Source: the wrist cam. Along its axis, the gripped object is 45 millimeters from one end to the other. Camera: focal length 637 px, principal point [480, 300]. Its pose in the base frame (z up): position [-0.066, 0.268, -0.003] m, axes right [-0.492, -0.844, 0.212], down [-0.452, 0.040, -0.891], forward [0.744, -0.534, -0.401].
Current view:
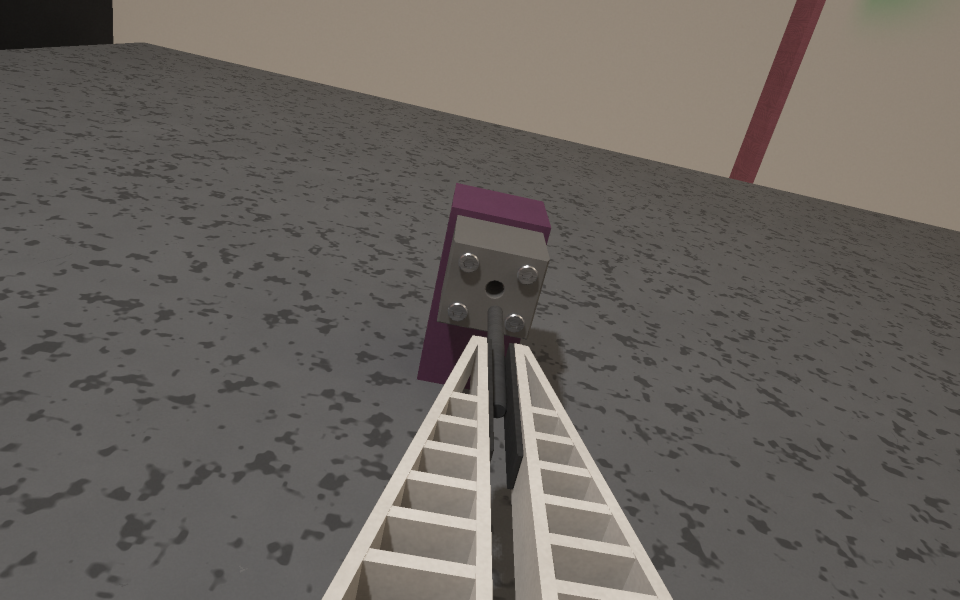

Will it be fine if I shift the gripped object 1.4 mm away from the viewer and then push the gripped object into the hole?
Yes. It's already straight, so go ahead.
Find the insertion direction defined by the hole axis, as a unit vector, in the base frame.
[0.86, -0.51, 0.00]
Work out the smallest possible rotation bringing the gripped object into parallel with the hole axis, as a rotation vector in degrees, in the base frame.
[1, 1, 0]
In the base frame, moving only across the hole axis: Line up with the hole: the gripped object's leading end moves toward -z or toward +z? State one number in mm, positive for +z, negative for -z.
-1.4
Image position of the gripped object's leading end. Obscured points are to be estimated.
[495, 311]
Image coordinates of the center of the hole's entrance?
[494, 289]
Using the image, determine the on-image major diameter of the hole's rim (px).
18 px
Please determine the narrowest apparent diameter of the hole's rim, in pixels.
17 px
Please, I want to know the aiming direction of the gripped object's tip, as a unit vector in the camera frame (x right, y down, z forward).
[0.01, -0.43, 0.90]
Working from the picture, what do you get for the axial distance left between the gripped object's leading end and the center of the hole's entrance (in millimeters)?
18.4 mm
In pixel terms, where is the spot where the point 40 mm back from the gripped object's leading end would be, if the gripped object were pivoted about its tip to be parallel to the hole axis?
[497, 392]
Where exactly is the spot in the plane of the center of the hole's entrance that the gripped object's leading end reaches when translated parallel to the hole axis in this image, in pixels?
[494, 285]
